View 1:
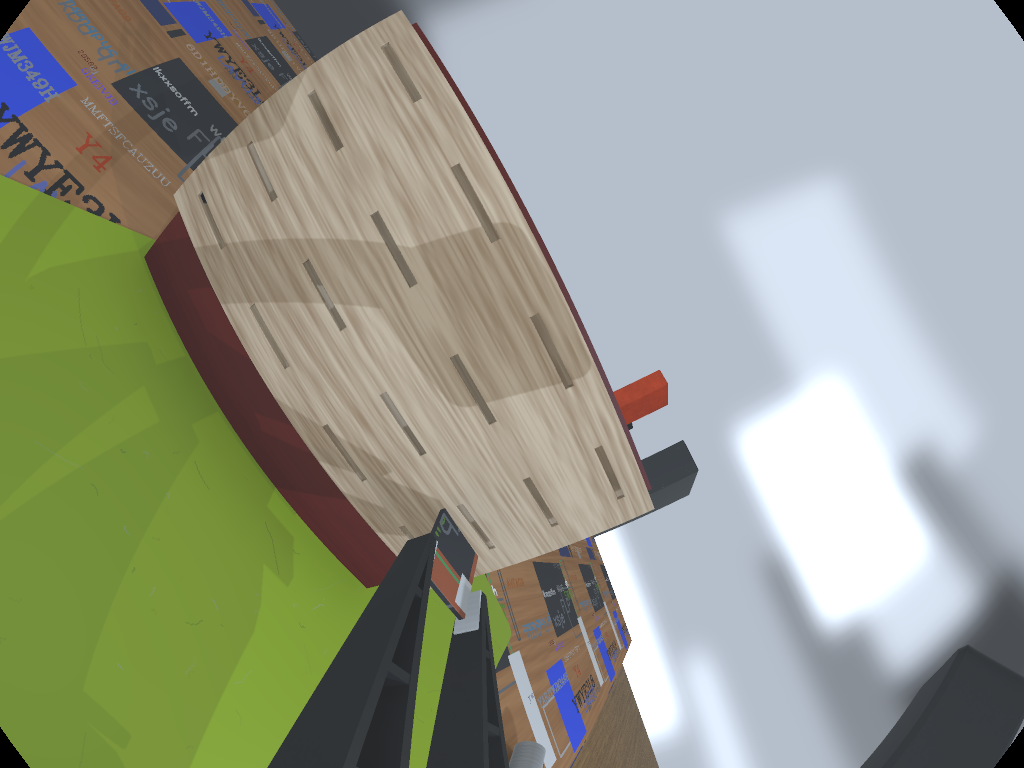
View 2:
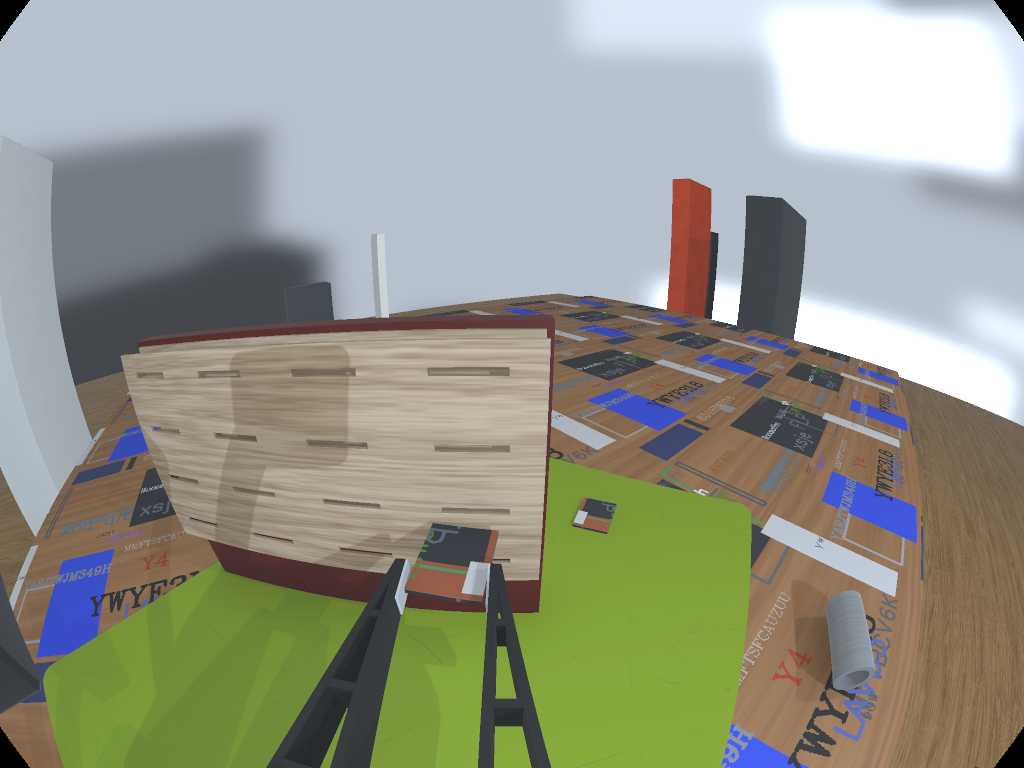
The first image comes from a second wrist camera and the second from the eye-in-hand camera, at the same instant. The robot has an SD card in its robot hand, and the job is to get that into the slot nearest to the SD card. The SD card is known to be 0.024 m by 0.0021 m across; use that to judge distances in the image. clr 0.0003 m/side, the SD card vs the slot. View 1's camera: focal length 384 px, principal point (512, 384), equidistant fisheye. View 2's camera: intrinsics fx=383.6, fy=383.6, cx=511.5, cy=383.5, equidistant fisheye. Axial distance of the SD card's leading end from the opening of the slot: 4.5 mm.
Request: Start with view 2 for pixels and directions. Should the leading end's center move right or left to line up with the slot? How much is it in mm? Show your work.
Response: Leading end at (465, 528), slot at (475, 511)
Gap along the axis ≈ 4.5 mm
Pushed straight in, it lands at (466, 520)
Its miss has a component of 7.6 px left
Scale that way ≈ 2.76 px/mm
Offset = 7.6 / 2.76 = 2.8 mm
Answer: 2.8 mm right
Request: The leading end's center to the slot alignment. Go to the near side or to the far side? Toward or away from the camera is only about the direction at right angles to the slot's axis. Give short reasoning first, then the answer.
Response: View 2: leading end at (465, 528), slot at (475, 511)
View 1: leading end at (459, 533), slot at (476, 528)
Let g be the gap along the axis, d the offset away from view 2's camera, and s the offset to the right in view 2
s ≈ -2.8 mm
In view 2 it looks 6.7 mm out along the axis: 0.65 g + 0.76 d + 0.01 s = 6.7
In view 1 it looks -5.7 mm across the axis (right is positive): -0.9 d + 0.43 s = -5.7
Solving: g = 4.5 mm, d = 5.0 mm
Answer: near side
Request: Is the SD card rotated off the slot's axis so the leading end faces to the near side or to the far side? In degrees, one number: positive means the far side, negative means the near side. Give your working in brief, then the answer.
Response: If it were straight, the SD card would be seen about 43° from end-on
It's seen about 45° from end-on
Its tail end leans 45 - 43 = 2° to the far side, so its leading end points to the near side
Answer: -2
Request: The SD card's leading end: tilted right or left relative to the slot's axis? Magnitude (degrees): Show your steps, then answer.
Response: Leading end at (465, 528)
30 mm back along its center line: (443, 592)
If it were straight, that would be at (455, 593)
The difference has a component of 12.3 px left
At about 3.35 px/mm, that's 12.3 / 3.35 = 3.7 mm
Its tail end leans asin(3.7 / 30) = 7° that way, so its leading end points right
Answer: 7° right
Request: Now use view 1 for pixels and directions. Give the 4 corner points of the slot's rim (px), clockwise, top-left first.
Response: (456, 506), (462, 504), (495, 547), (489, 549)
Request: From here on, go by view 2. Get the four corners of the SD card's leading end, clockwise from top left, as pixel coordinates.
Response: (433, 522), (498, 530), (498, 534), (433, 526)
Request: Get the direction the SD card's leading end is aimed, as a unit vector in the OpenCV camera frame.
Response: [0.13, -0.36, 0.92]
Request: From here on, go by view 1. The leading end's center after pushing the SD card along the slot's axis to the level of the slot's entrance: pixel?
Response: (461, 525)
